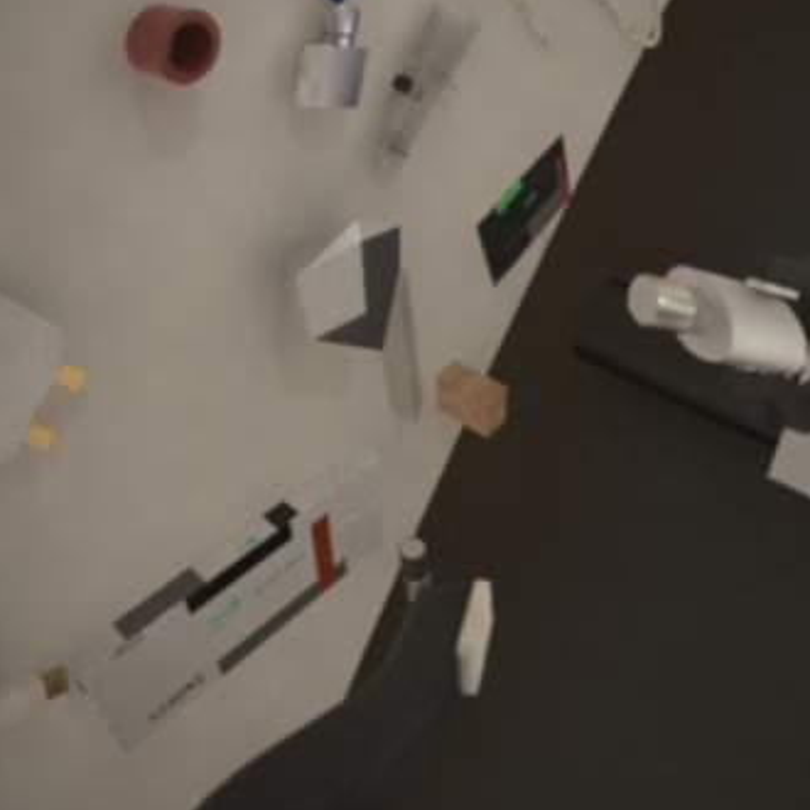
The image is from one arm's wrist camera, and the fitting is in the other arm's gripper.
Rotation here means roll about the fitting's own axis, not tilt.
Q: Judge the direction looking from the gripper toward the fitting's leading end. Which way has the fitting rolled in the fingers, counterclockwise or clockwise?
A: counterclockwise
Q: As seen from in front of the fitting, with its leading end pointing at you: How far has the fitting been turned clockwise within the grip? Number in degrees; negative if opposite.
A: 20
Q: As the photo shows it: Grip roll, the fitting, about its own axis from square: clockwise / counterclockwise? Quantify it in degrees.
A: clockwise, 20 deg
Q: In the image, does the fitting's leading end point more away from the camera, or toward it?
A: toward
